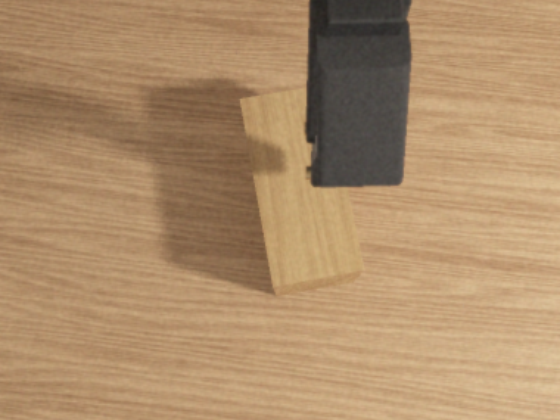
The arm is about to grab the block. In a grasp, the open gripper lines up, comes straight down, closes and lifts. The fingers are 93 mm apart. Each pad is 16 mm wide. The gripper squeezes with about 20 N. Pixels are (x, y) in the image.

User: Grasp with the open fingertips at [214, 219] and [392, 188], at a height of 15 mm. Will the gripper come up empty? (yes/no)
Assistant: no
